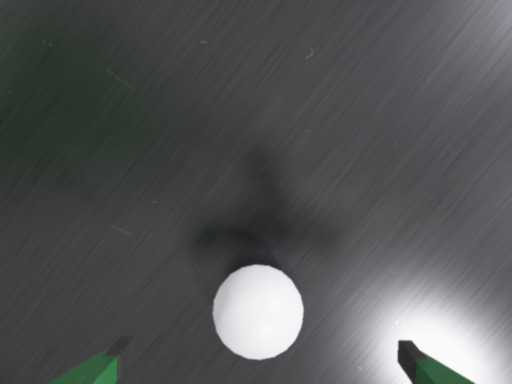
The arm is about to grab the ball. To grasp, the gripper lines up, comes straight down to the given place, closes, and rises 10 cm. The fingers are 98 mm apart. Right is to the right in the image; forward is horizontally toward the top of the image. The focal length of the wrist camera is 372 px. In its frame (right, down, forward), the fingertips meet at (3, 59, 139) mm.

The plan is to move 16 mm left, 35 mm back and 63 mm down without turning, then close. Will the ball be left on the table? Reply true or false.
true
